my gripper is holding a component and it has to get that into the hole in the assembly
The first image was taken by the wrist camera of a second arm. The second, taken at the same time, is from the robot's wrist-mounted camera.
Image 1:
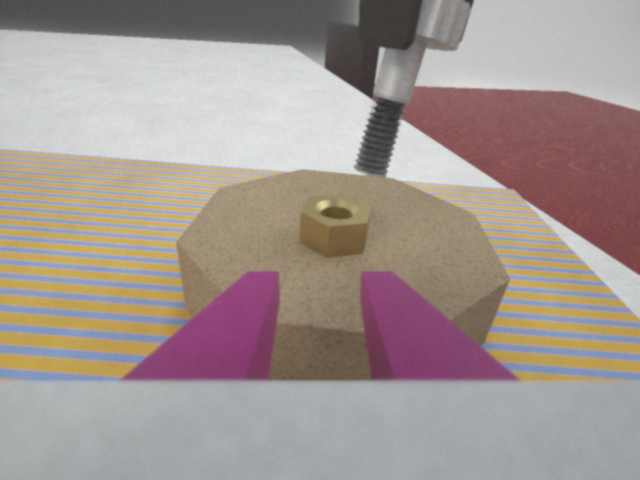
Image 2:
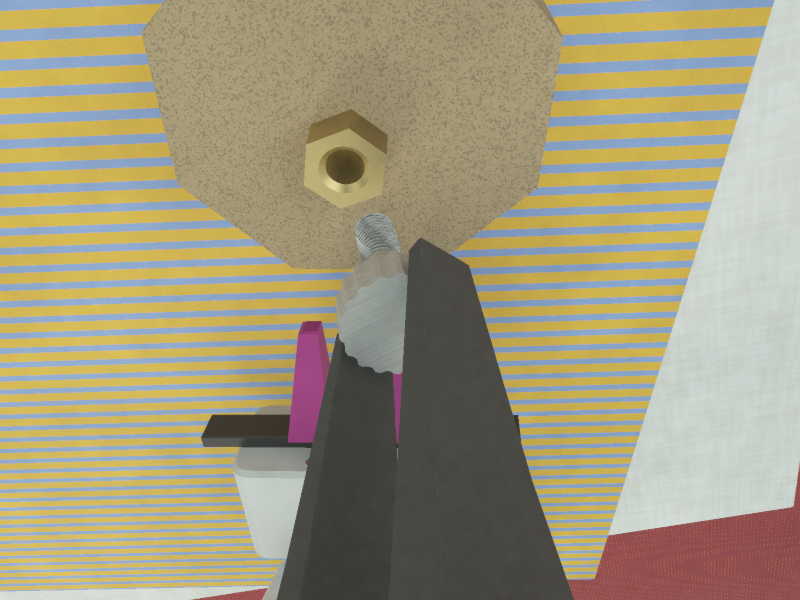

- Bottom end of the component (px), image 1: (369, 172)
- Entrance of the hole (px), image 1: (337, 209)
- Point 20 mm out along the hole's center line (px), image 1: (342, 158)
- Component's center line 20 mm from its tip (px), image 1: (387, 111)
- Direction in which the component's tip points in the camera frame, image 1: [-0.23, 0.89, 0.39]
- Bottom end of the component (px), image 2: (373, 229)
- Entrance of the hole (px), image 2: (344, 170)
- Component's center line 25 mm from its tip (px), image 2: (384, 270)
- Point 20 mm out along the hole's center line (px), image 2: (340, 205)
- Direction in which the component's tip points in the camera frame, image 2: [-0.15, -0.53, 0.83]
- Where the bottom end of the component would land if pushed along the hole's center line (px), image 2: (375, 195)
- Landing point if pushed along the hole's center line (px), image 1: (362, 222)

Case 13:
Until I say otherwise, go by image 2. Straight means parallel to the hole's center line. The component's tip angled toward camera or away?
away

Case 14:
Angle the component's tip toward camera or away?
toward

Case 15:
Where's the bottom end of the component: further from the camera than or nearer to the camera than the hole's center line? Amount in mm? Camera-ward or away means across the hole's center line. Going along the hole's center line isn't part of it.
Further, 7.9 mm

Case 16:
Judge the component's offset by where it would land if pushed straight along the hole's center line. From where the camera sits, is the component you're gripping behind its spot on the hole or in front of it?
Behind

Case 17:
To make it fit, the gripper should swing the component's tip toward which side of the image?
Right

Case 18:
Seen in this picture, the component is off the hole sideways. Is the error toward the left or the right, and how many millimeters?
Toward the right, 10.5 mm

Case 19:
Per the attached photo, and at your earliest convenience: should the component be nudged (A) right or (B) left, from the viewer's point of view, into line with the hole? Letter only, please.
B

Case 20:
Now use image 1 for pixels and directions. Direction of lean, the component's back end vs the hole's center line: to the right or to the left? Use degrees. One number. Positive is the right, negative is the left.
8

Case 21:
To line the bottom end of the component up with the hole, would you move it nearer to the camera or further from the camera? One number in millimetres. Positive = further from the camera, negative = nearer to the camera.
8.7
